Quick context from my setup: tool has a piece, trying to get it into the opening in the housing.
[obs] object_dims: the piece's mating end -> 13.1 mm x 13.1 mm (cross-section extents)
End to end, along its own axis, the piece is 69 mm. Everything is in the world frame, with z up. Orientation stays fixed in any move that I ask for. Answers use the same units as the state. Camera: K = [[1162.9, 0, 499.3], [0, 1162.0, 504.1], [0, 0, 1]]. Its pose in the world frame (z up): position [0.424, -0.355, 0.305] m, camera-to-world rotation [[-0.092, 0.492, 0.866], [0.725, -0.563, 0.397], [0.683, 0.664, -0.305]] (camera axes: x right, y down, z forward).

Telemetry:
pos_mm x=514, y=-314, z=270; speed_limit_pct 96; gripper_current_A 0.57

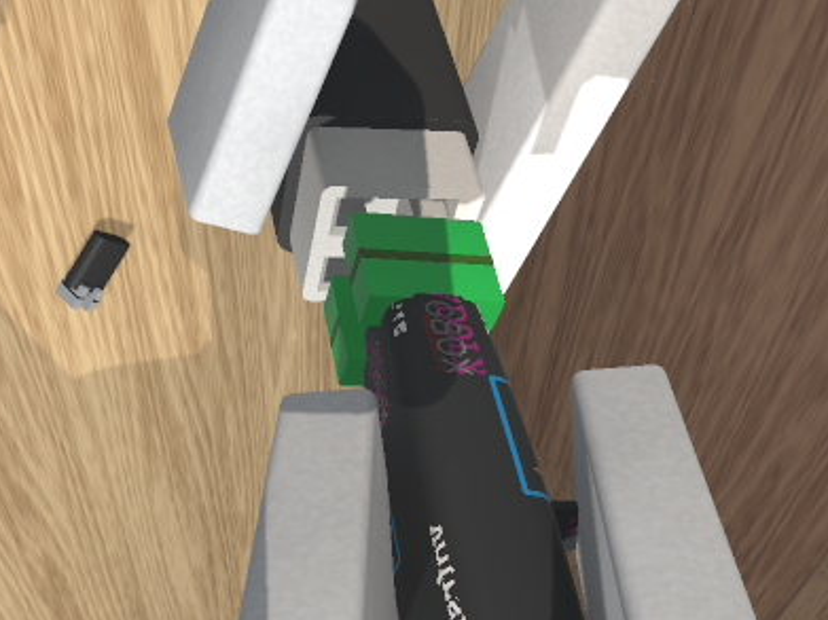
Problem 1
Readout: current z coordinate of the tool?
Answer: 270
